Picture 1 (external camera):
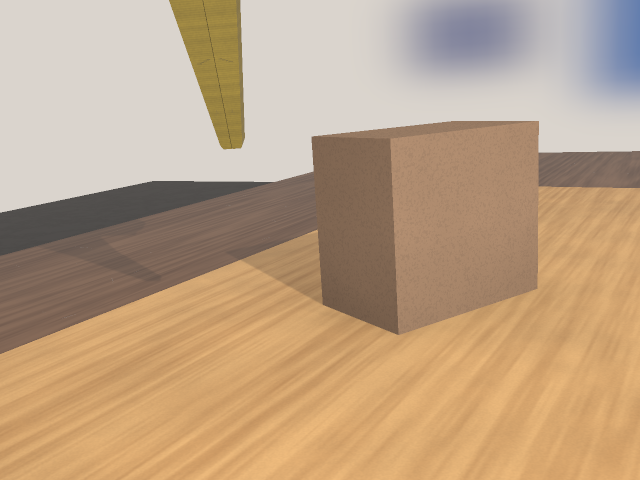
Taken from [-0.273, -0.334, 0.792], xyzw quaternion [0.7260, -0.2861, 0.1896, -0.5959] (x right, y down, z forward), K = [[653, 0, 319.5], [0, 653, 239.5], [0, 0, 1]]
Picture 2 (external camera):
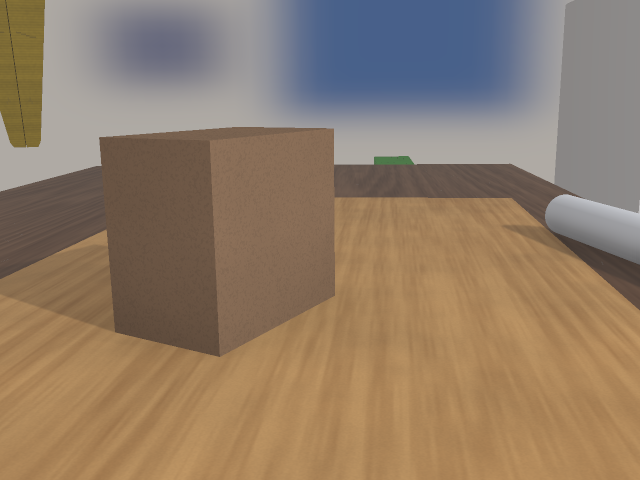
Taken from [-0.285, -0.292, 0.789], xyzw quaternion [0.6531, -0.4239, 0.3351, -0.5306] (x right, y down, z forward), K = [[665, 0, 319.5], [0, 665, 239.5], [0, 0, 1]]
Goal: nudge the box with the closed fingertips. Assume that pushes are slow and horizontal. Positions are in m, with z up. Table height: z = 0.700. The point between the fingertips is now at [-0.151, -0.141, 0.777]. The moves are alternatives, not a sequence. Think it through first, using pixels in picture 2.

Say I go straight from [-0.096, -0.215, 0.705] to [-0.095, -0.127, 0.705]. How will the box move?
Center of mass: [230, 225]
Path: [350, 355] to [137, 321]
Looking along the push, its line passes 0.037 m left of the center of mass.
Pushing on the left turns it clockwise.
Answer: It slides, and turns clockwise by about 40° (seen from above).

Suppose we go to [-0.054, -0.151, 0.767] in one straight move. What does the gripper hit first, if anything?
Path of the gripper's tip: [26, 144] to [243, 152]
Height above the table: 0.077 m to 0.067 m
After 0.048 m, a finger hits the box at [162, 140].
Answer: The box

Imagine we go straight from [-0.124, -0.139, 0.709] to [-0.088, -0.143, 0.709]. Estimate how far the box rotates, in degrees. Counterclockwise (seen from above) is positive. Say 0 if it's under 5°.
Center of mass: [230, 225]
Path: [109, 341] to [182, 311]
The line of the push goes through the center of mass.
That leaves almost no lever to turn it.
Answer: 0

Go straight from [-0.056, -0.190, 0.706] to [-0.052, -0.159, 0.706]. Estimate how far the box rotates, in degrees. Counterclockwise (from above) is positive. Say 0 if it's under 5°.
Center of mass: [230, 225]
Path: [331, 309] to [265, 297]
Looking along the push, its line passes 0.007 m right of the center of mass.
Pushing on the right turns it counterclockwise.
Answer: 8

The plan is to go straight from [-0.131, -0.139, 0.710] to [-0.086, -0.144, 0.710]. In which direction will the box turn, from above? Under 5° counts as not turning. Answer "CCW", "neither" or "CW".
Center of mass: [230, 225]
Path: [94, 347] to [189, 308]
The line of the push goes through the center of mass.
That leaves almost no lever to turn it.
Answer: neither

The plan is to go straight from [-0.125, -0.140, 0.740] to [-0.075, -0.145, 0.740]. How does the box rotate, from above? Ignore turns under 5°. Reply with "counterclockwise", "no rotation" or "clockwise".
Center of mass: [230, 225]
Path: [103, 251] to [203, 225]
Looking along the push, its line passes 0.001 m right of the center of mass.
That leaves almost no lever to turn it.
Answer: no rotation
